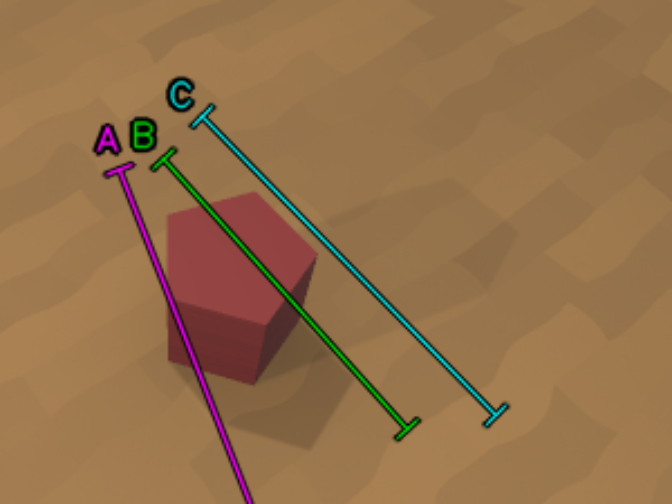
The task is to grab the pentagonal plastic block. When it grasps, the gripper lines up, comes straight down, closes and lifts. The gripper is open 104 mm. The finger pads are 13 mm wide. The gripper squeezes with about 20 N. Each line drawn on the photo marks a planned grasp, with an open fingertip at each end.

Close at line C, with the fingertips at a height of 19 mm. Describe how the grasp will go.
The fingers miss it, and close on air.
